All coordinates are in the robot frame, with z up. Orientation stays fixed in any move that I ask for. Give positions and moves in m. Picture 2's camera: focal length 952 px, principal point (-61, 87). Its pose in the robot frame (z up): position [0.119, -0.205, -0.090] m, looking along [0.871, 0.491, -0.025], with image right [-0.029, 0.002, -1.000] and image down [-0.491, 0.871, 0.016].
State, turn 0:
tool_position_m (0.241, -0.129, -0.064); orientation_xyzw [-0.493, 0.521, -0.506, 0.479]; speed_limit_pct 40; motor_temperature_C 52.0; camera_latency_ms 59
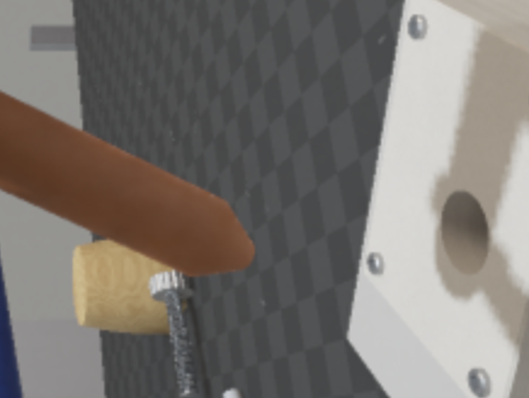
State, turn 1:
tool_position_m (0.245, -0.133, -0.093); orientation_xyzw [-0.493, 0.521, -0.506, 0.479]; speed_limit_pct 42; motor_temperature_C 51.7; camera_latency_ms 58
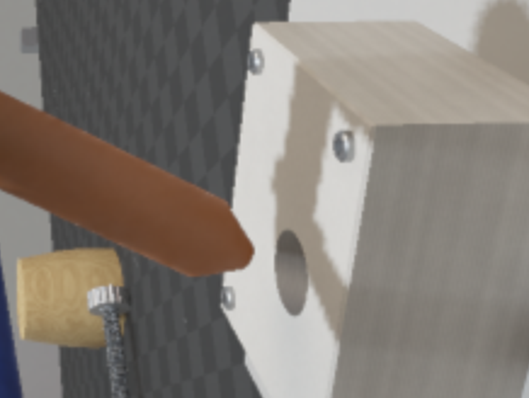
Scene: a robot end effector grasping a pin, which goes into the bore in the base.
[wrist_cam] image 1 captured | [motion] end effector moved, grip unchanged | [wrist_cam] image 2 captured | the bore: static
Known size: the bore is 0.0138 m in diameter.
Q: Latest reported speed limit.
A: 42%

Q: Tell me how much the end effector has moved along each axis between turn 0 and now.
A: (0.004, -0.004, -0.029)
